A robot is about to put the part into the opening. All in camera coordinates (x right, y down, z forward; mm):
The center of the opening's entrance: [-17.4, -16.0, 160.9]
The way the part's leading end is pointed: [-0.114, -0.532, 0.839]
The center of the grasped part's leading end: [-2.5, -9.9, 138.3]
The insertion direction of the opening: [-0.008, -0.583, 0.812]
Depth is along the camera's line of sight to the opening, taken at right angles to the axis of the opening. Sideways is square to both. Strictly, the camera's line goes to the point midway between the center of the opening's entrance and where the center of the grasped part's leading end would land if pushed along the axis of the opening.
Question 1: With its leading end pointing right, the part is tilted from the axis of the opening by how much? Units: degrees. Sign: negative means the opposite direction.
-6
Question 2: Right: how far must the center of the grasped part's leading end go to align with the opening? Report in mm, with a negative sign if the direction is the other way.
-14
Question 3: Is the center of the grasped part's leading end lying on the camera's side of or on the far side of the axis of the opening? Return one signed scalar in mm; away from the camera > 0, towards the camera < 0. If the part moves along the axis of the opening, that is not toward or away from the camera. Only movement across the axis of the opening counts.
-10
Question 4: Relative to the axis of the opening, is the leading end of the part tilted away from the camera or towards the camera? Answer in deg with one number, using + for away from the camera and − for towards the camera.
4
